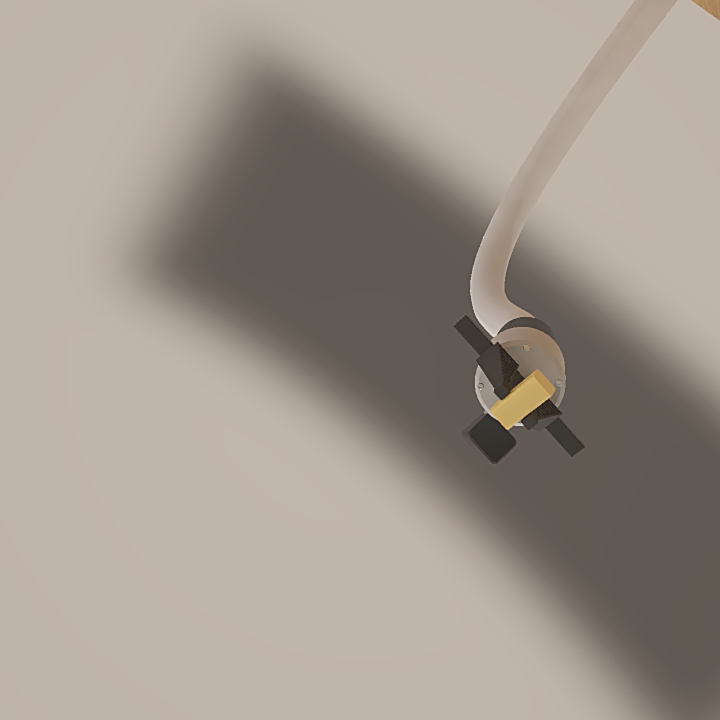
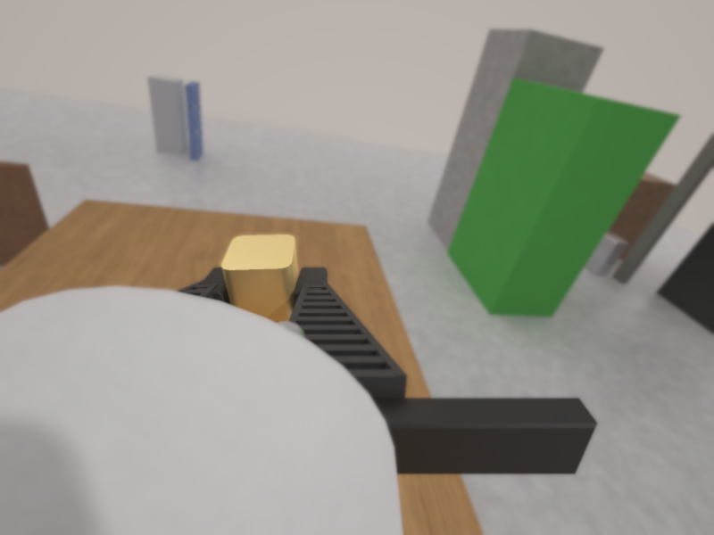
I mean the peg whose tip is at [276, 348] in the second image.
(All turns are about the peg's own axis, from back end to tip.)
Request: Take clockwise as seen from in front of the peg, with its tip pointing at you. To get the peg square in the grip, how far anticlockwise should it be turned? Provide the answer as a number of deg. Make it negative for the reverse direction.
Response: 5
